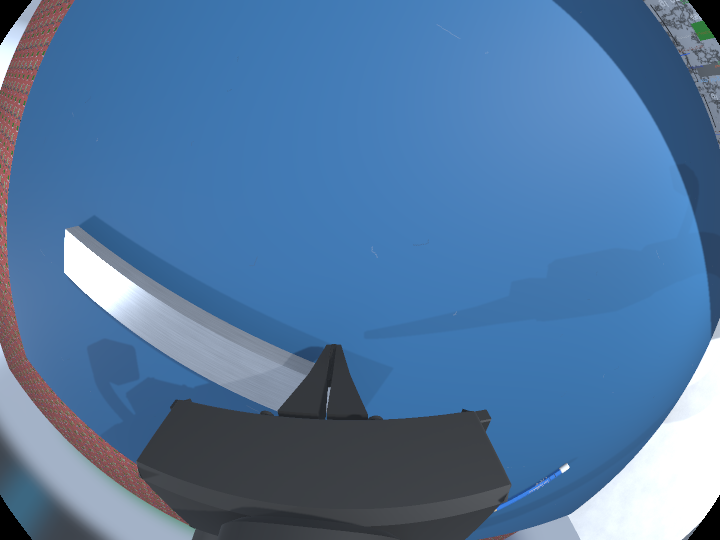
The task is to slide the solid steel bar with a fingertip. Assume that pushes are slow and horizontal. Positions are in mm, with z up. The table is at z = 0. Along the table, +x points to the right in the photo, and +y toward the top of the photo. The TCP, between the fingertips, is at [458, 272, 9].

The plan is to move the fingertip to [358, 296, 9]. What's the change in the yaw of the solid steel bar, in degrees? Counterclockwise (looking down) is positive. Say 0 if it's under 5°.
0

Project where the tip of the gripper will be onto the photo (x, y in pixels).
[173, 302]

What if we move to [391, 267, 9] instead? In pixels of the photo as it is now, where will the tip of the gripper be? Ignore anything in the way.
[226, 349]
